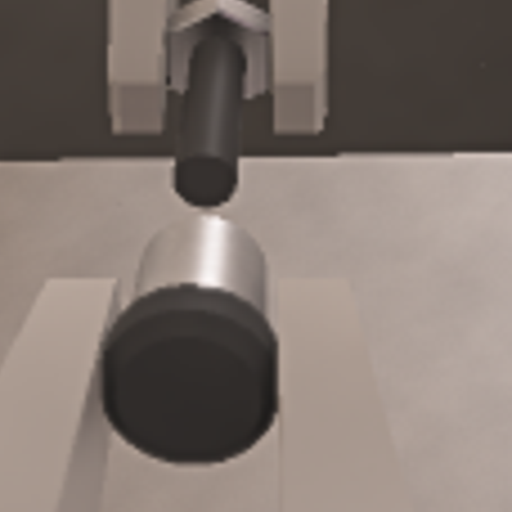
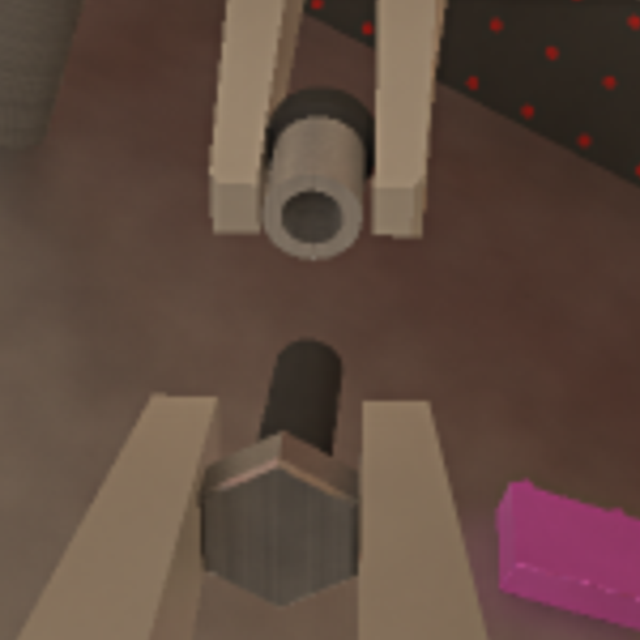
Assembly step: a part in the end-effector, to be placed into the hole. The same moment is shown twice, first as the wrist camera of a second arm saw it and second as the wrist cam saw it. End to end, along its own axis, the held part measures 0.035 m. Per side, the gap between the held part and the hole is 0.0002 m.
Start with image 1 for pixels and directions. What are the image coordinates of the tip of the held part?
(204, 181)
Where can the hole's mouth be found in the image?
(203, 275)
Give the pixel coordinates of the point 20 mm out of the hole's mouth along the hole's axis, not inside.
(213, 195)
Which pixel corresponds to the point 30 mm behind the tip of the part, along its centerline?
(218, 57)
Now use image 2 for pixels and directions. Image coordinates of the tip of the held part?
(308, 370)
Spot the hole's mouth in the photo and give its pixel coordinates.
(312, 217)
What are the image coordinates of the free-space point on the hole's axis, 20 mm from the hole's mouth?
(300, 306)
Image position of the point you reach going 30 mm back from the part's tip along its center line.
(283, 511)
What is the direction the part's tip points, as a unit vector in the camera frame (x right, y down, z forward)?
[0.06, -0.32, 0.95]
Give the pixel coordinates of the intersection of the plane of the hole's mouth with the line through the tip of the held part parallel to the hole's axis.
(323, 232)
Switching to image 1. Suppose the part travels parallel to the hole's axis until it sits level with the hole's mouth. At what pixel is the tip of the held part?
(188, 294)
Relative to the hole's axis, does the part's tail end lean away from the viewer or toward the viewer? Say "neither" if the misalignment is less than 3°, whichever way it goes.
toward
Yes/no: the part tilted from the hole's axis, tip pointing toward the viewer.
no
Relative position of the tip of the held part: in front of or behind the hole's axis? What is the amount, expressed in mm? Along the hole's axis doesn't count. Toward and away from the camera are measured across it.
behind, 2.4 mm
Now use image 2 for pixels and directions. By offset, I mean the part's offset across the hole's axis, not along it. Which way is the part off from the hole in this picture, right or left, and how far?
Right, 1.8 mm
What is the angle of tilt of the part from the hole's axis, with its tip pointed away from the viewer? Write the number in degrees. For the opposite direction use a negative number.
11
